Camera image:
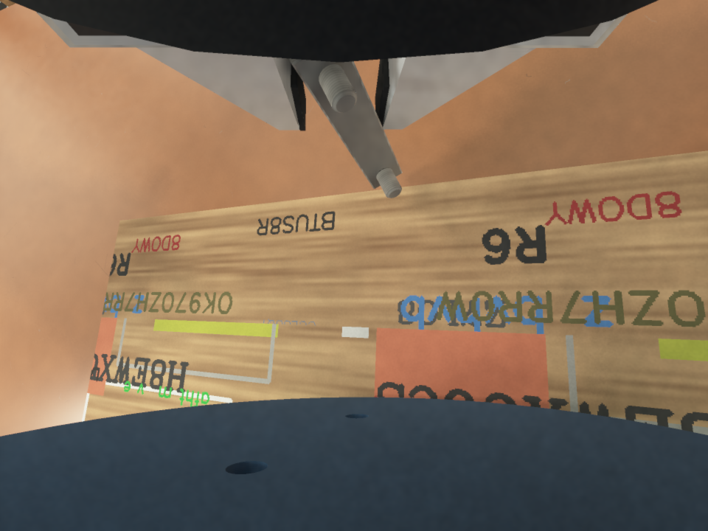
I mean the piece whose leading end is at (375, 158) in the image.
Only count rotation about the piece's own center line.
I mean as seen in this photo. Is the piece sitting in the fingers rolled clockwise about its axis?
No
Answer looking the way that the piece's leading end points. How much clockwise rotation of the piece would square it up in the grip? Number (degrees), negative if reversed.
-22
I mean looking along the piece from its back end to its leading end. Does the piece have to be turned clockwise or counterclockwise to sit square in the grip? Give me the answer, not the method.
Counterclockwise
